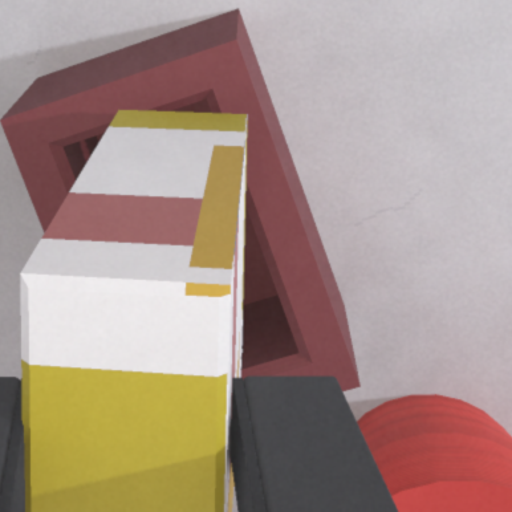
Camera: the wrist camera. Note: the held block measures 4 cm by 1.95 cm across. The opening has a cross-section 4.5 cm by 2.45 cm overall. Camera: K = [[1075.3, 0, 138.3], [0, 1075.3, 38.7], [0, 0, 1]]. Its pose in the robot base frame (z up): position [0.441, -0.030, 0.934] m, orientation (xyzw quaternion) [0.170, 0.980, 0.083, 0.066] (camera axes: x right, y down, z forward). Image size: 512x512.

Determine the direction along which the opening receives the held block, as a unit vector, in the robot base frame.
[0.00, 0.00, -1.00]

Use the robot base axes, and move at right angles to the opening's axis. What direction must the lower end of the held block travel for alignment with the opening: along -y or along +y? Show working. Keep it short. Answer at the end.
Move right ≈ 0.4 mm, along [-0.87, 0.48, 0.00]
Move to the far side ≈ 4.9 mm, along [0.48, 0.87, 0.00]
y: 0.4 × 0.48 + 4.9 × 0.87 = 4.5 mm
=> +y

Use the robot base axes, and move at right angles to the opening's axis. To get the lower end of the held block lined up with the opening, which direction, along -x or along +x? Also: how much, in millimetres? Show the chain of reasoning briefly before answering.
Move right ≈ 0.4 mm, along [-0.87, 0.48, 0.00]
Move to the far side ≈ 4.9 mm, along [0.48, 0.87, 0.00]
x: 0.4 × -0.87 + 4.9 × 0.48 = 2.0 mm
=> 2.0 mm +x

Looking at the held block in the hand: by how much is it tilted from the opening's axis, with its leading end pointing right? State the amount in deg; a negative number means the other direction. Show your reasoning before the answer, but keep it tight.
Leading end at (181, 235)
50 mm back along its center line: (143, 393)
If it were straight, that would be at (152, 401)
The difference has a component of 10.3 px left
At about 9.12 px/mm, that's 10.3 / 9.12 = 1.1 mm
Its back end leans asin(1.1 / 50) = 1° that way, so its leading end points right
=> 1

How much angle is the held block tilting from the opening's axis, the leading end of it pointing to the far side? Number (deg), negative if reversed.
1

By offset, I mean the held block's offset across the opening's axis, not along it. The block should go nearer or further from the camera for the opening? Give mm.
Further, 4.9 mm.

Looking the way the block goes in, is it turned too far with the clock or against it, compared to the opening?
With it

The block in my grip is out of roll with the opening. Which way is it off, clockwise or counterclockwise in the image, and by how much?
Clockwise, by 21°.

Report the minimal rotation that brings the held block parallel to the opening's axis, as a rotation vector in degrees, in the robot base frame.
[-1, -1, 0]

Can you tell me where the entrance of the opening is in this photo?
(181, 254)

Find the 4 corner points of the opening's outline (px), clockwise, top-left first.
(61, 149), (206, 101), (299, 357), (157, 398)

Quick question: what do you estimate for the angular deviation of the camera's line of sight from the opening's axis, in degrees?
22

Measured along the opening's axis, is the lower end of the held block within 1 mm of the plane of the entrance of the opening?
no

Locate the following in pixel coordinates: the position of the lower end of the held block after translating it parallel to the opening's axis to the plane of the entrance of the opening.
(183, 225)

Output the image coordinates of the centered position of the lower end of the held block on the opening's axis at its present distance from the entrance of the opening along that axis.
(179, 265)

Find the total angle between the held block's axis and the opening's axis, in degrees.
1
